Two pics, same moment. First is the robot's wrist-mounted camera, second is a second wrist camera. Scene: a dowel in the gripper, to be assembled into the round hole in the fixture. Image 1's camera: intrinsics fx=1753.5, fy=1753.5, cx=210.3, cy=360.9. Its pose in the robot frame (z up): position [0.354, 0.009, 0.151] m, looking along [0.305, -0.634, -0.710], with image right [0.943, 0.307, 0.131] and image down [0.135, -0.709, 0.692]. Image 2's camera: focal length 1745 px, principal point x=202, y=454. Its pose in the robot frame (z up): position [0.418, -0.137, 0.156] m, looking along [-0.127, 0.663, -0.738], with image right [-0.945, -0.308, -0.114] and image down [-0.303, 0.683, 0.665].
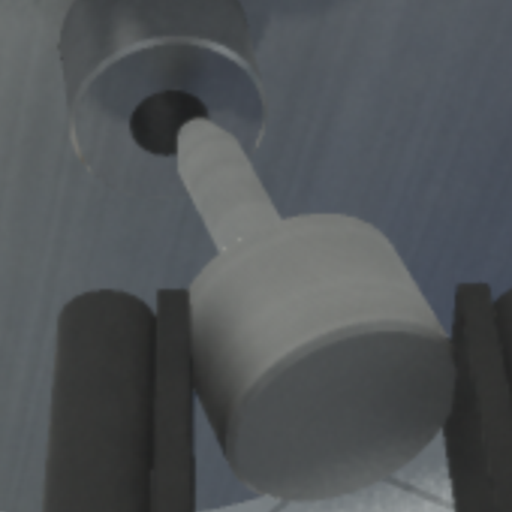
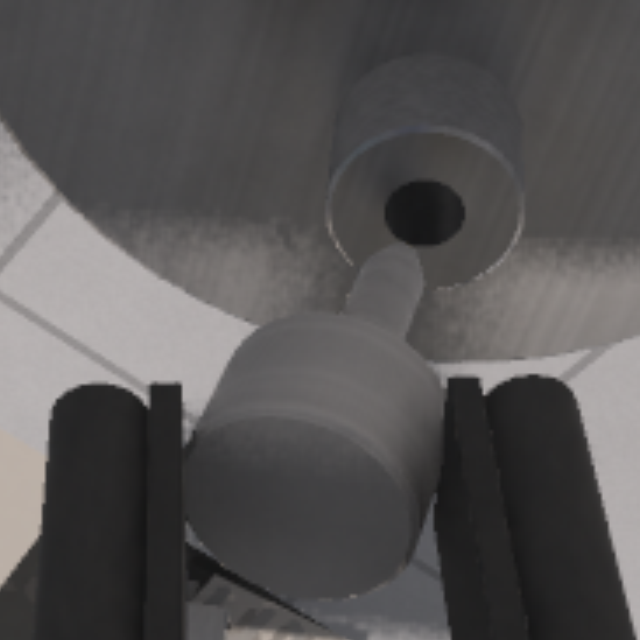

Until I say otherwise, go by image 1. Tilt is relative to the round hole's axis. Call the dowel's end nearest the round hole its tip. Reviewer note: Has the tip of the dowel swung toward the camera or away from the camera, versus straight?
The tip has swung 3.5° toward the camera.
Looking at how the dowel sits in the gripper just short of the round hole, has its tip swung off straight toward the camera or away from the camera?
Its tip has swung 3.5° toward the camera.
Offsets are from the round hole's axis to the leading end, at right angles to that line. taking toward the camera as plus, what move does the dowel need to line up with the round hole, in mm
-1 mm
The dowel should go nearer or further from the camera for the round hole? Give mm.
Further, 1 mm.
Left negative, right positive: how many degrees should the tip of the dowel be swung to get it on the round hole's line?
10.9°
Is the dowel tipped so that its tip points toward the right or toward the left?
Its tip points toward the left.
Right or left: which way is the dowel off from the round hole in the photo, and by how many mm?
Right, 2 mm
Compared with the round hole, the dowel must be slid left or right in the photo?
Left
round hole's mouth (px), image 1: x=169, y=123
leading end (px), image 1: x=196, y=134
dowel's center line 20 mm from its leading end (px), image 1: x=289, y=309
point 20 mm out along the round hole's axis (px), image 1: x=202, y=294
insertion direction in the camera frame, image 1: [-0.13, -0.69, 0.71]
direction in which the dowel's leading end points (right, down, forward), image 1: [-0.32, -0.68, 0.66]
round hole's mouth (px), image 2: x=424, y=213
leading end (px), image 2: x=400, y=258
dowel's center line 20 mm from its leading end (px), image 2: x=335, y=413
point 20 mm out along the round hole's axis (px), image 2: x=418, y=375
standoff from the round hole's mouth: 0.4 cm
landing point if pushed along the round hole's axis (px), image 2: x=402, y=230
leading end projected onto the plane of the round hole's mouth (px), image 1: x=189, y=104
